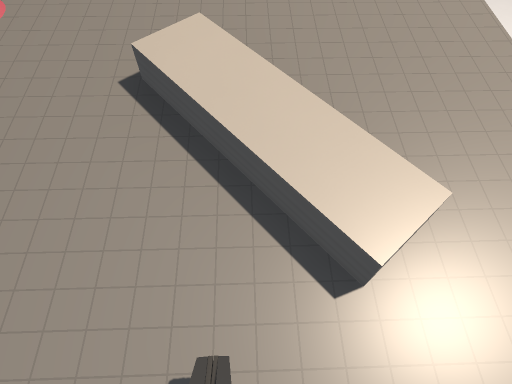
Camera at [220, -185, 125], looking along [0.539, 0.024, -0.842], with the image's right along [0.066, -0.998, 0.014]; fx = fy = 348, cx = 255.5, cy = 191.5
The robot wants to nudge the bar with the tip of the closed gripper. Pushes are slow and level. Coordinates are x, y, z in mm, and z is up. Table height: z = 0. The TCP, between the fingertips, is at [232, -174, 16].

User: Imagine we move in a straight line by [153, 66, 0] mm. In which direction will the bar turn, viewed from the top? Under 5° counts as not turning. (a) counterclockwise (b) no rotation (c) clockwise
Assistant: b
